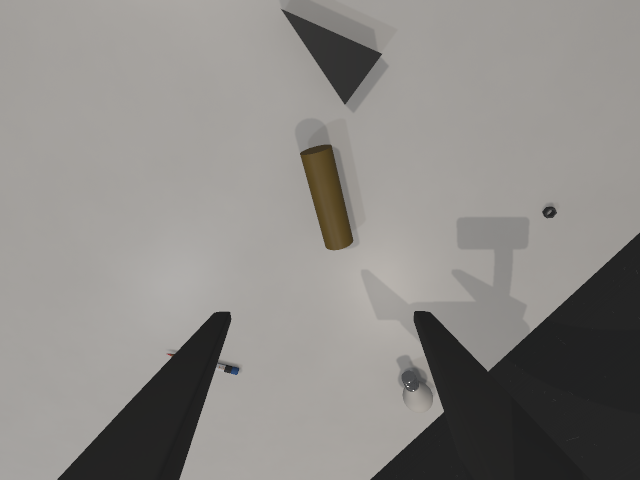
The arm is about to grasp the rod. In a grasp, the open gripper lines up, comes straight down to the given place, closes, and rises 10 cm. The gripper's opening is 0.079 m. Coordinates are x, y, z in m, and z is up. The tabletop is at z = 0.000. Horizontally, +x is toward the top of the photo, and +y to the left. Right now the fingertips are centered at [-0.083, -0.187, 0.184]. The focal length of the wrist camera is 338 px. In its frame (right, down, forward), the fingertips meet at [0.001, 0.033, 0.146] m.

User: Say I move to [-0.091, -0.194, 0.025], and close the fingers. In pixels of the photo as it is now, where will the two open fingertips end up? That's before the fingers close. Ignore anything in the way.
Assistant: [283, 203] and [375, 203]

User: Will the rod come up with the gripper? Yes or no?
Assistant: No

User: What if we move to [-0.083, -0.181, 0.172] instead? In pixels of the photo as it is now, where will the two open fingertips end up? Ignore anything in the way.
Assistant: [222, 299] and [392, 298]

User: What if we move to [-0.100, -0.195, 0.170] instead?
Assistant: [256, 324] and [416, 324]

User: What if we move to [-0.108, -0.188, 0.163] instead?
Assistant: [248, 328] and [400, 327]

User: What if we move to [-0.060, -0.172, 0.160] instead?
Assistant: [204, 243] and [374, 243]

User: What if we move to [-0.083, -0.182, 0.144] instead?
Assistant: [238, 267] and [385, 267]

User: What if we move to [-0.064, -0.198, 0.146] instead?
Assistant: [265, 238] and [421, 237]

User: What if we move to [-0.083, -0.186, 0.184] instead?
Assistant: [226, 315] and [409, 315]

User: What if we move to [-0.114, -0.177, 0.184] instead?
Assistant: [216, 367] and [383, 367]
